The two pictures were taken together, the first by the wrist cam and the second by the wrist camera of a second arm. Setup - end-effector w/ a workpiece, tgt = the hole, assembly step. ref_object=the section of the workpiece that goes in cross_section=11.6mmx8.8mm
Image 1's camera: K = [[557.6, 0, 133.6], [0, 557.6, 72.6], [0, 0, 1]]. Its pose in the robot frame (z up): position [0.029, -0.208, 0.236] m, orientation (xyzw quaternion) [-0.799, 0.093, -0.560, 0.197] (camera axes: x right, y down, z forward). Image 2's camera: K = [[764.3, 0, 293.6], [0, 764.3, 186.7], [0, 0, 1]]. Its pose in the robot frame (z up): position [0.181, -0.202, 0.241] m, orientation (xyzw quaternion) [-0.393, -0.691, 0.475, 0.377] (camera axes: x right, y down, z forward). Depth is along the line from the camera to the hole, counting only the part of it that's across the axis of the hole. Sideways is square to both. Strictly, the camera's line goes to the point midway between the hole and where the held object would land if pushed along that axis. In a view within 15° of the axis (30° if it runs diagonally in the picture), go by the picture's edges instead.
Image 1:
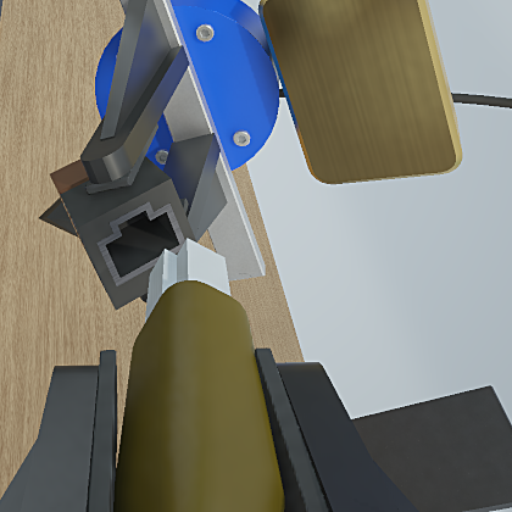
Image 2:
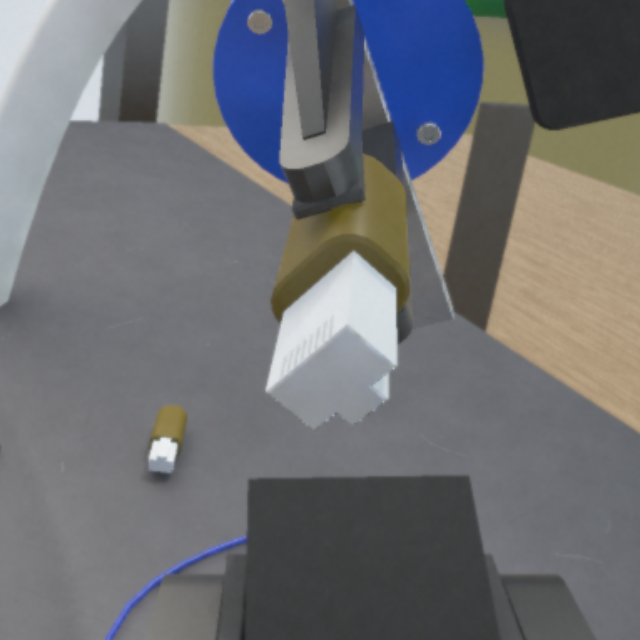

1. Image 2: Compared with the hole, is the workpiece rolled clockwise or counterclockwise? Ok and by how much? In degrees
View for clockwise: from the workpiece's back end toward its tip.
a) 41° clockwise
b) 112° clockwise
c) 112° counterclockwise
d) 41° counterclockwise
d
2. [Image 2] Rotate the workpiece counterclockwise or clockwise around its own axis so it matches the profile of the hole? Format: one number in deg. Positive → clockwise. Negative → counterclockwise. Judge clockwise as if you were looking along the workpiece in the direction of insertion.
41
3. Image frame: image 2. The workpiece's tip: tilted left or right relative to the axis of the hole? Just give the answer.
Left
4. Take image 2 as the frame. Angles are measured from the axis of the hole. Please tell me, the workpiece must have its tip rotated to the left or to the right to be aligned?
To the right.
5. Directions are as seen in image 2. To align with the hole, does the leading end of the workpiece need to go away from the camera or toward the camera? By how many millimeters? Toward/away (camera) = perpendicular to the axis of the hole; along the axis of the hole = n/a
3.0 mm away
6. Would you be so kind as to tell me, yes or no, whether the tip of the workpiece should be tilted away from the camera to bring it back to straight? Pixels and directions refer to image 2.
Yes
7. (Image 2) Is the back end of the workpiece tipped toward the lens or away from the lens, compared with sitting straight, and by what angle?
Away from the lens, 22°
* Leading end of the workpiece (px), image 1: [188, 277]
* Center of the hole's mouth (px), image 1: [143, 244]
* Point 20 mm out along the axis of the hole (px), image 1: [188, 305]
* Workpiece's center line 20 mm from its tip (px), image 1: [190, 362]
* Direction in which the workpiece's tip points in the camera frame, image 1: [0.08, -0.16, 0.98]
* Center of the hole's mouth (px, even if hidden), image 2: [351, 522]
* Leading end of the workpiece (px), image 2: [329, 380]
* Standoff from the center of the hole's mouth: 12.4 mm
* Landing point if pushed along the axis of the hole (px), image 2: [337, 509]
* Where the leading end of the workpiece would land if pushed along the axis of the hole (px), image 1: [160, 243]
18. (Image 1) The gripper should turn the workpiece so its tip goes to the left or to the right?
So the tip goes to the left.
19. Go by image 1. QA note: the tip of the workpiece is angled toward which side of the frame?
Right
